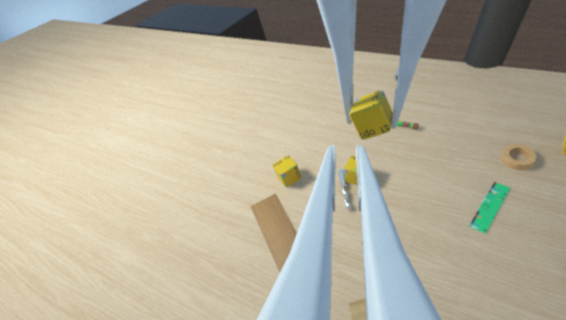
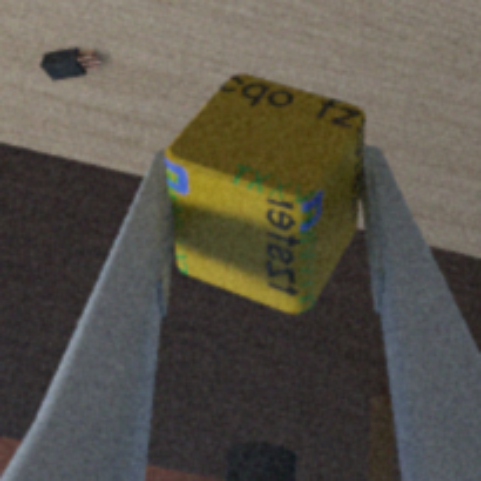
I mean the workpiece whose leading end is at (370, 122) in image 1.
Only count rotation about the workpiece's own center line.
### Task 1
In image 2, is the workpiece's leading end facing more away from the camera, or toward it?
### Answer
away
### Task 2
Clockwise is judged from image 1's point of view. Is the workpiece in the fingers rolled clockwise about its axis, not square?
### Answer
no
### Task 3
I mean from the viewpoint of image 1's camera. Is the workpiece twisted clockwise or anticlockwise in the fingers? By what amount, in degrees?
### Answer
anticlockwise, 27°
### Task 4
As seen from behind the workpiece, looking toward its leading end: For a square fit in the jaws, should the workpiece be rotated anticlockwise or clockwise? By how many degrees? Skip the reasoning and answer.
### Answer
anticlockwise, 27°
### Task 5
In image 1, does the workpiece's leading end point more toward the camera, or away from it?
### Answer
toward
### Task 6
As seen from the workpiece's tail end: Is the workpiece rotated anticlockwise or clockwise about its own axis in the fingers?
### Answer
clockwise
